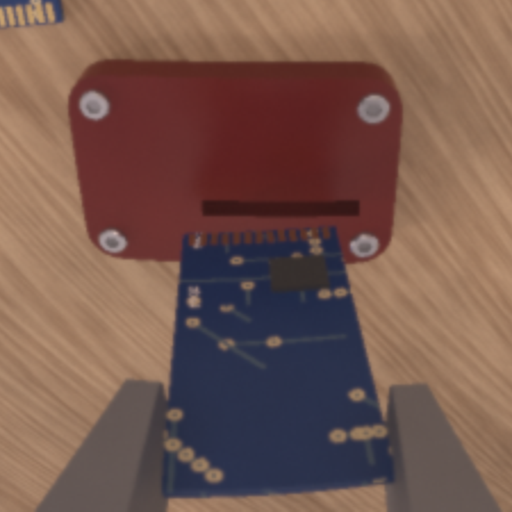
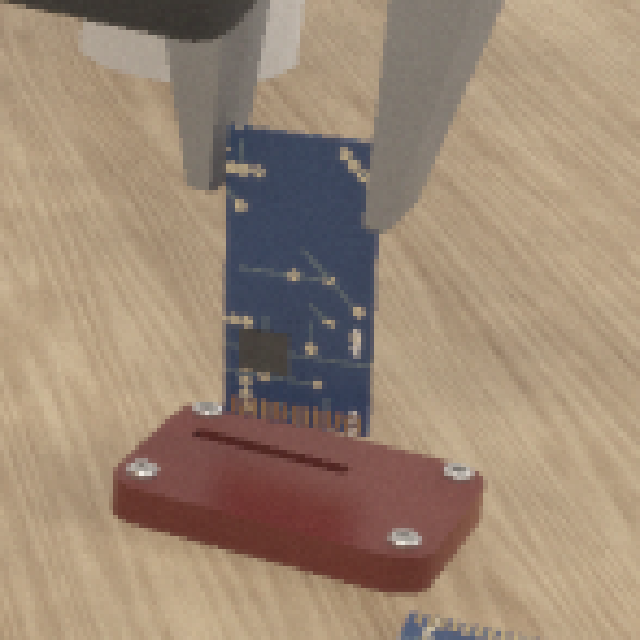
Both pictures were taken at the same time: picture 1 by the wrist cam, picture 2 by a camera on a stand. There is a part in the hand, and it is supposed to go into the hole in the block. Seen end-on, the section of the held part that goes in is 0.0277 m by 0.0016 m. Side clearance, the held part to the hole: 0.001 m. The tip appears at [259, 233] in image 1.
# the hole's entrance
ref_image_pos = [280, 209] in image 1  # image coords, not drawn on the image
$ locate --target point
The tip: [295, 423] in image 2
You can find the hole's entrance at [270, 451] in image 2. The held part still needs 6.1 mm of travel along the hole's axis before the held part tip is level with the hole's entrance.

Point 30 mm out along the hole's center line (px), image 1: [280, 318]
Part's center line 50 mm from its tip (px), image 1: [276, 453]
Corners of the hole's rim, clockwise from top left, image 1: [201, 199], [360, 200], [359, 215], [202, 215]
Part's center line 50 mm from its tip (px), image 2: [303, 167]
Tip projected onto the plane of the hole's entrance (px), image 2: [292, 453]
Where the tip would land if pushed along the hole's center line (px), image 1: [260, 214]
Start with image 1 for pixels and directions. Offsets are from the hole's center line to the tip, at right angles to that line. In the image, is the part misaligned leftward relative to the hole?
Yes
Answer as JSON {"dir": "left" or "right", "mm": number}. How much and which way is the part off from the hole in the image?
{"dir": "left", "mm": 3.8}
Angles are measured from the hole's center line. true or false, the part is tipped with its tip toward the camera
false
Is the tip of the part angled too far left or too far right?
Too far left
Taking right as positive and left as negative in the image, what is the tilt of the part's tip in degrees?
-4°
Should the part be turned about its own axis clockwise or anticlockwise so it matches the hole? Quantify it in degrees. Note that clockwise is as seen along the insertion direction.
Clockwise, 2°
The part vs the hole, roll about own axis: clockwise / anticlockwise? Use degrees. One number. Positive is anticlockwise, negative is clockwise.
2
